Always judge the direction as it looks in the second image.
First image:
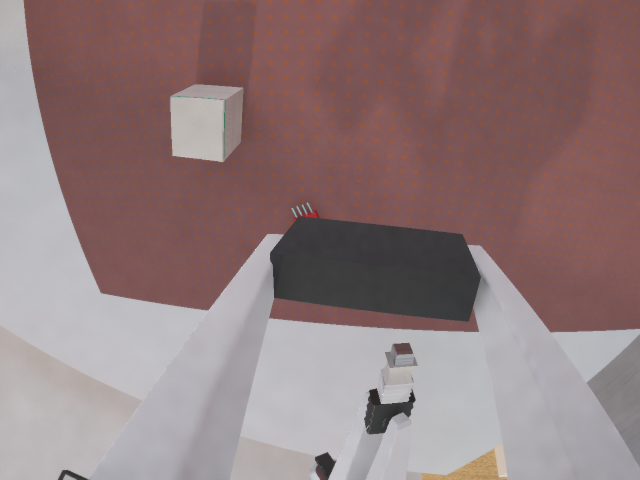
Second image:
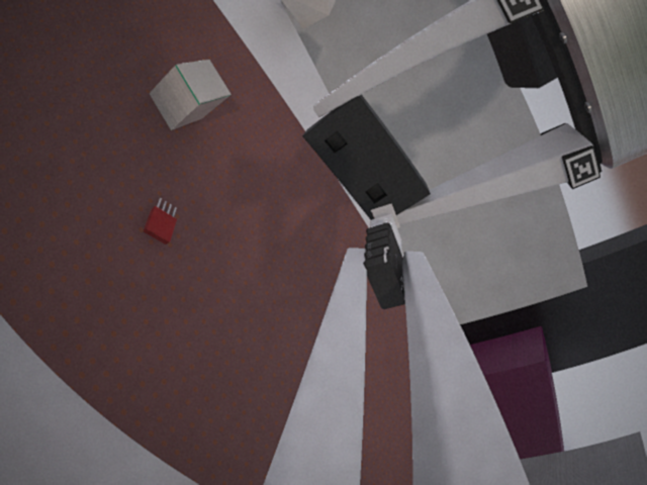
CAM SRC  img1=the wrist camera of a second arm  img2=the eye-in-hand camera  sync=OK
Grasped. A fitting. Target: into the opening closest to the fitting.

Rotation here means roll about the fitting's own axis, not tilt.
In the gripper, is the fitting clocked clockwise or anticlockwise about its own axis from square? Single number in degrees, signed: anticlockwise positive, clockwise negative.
+24
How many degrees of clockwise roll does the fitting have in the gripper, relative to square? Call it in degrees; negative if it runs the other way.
-24
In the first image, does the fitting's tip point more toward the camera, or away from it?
toward
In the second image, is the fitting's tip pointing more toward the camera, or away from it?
away
